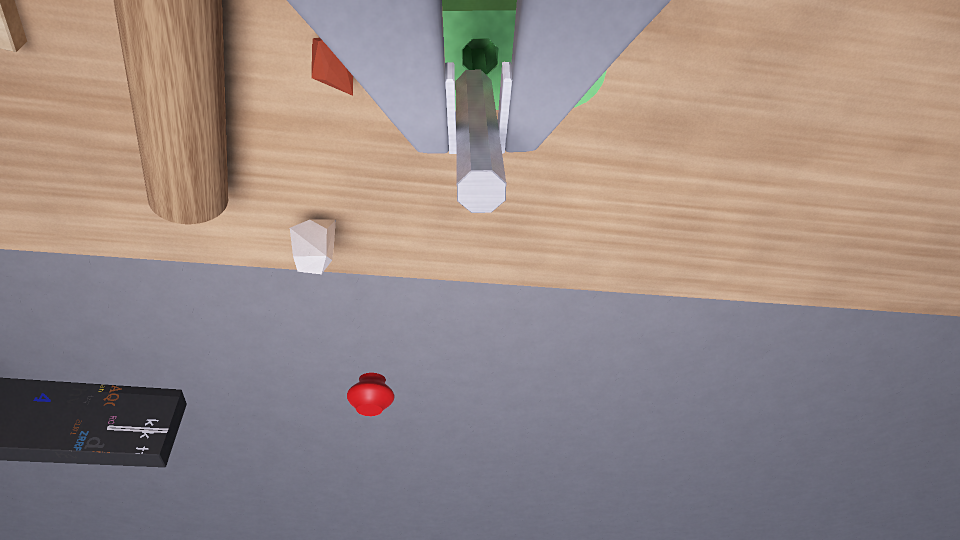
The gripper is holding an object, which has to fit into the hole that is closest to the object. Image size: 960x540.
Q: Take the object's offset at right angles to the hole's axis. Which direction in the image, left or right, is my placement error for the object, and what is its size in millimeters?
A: Left, 2 mm

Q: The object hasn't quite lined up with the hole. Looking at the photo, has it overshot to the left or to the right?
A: It has overshot to the left.

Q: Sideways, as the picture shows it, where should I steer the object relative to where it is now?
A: Further right
